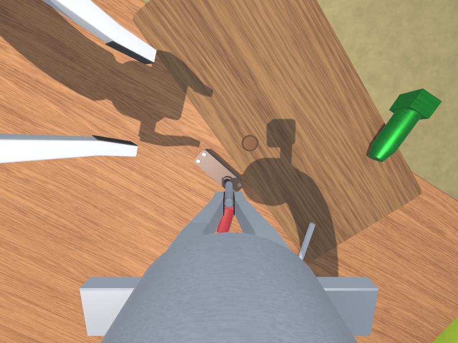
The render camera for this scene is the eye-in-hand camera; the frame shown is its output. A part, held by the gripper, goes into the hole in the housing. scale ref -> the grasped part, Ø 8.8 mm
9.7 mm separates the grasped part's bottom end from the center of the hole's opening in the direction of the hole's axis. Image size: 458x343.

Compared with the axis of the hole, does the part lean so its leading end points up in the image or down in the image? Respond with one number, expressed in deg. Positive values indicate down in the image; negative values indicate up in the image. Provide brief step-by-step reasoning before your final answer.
Leading end at (228, 184)
50 mm back along its center line: (228, 196)
If it were straight, that would be at (228, 196)
The difference has a component of 0.0 px up in the image
At about 0.92 px/mm, that's 0.0 / 0.92 = 0.0 mm
Its back end leans asin(0.0 / 50) = 0° that way
Answer: 0
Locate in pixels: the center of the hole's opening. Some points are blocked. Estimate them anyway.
(227, 181)
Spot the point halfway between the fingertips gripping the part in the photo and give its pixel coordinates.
(228, 198)
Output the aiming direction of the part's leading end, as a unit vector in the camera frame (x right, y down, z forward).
[0.00, -0.18, 0.98]
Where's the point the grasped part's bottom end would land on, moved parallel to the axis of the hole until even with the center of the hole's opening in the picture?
(228, 182)
